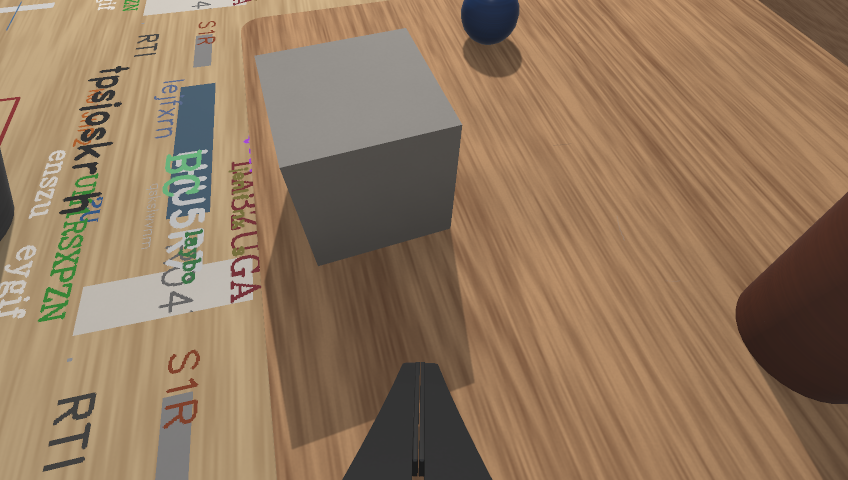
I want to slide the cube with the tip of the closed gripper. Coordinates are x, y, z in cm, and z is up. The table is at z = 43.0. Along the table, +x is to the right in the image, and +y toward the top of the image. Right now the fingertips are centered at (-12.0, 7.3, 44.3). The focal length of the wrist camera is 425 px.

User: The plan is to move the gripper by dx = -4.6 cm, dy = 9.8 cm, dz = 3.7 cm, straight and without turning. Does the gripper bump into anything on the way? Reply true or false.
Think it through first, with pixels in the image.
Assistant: Path of the gripper's tip: (420, 368) to (289, 54)
Height above the table: 1.3 cm to 5.0 cm
After 5.2 cm, a finger hits the cube at (341, 204).
Answer: true

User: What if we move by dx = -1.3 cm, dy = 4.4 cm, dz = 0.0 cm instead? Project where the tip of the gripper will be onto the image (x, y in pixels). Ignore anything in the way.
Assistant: (383, 241)

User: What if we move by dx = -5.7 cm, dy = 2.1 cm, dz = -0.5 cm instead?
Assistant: (247, 306)
